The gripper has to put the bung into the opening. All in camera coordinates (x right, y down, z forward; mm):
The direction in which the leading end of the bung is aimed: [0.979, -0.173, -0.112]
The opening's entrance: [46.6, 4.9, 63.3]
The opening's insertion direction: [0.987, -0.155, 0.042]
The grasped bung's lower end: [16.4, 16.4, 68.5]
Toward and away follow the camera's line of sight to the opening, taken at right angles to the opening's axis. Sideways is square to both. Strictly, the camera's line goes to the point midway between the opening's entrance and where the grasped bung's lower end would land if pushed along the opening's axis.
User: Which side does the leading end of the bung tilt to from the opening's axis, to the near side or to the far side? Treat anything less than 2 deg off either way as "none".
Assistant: Near side
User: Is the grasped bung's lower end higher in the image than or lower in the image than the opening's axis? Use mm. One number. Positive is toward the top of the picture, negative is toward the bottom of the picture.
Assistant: -5.0
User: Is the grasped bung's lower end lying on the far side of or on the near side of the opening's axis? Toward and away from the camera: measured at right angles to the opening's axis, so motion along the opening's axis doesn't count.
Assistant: Far side
